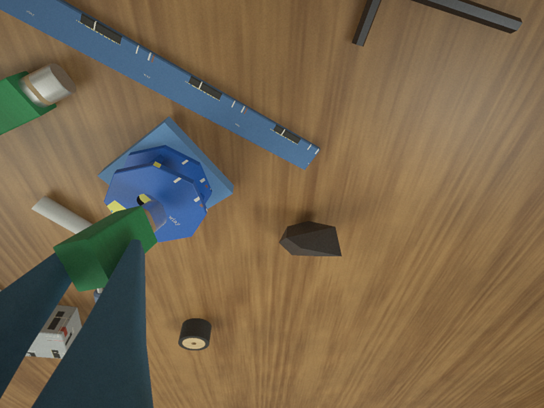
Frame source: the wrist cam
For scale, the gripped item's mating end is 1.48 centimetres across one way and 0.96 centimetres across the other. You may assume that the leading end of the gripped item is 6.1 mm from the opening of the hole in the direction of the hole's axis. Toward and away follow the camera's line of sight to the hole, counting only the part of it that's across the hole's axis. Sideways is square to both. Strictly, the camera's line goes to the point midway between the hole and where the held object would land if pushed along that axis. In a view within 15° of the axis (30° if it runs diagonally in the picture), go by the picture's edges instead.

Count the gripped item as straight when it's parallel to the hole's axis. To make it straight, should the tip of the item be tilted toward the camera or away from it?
The tip should be tilted 11° toward the camera.
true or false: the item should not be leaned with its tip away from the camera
true
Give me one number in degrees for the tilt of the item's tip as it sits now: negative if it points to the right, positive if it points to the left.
-17°
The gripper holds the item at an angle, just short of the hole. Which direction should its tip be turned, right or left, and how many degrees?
Left, 17 degrees
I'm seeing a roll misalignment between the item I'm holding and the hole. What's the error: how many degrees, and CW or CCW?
18° CW
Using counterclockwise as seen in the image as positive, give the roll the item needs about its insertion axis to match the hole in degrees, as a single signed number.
18
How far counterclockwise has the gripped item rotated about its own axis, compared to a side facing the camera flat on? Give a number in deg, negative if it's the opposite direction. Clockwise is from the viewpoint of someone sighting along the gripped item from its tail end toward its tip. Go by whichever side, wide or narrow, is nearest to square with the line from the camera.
-20
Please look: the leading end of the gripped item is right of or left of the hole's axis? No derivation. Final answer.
Right
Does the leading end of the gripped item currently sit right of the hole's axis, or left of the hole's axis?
Right
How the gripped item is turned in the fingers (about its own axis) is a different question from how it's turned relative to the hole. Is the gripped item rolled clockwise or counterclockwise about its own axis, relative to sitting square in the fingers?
Counterclockwise
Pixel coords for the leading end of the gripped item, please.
(157, 212)
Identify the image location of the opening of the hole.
(150, 204)
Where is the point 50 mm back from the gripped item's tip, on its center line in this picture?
(87, 262)
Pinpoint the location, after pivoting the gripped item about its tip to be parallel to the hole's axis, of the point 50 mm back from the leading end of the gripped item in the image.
(119, 293)
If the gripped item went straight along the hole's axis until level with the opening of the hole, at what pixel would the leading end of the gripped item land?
(160, 205)
